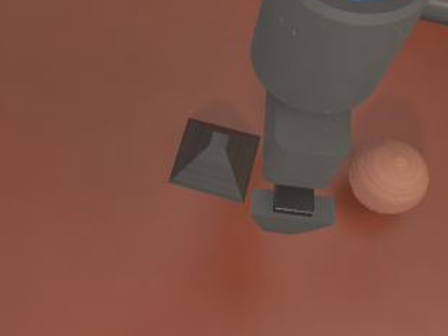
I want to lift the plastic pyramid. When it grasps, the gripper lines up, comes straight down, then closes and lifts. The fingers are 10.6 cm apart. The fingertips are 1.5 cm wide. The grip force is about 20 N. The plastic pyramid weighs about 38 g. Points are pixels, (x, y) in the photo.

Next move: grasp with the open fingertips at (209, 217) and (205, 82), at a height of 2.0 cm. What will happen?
It slips out of the fingers as they lift.
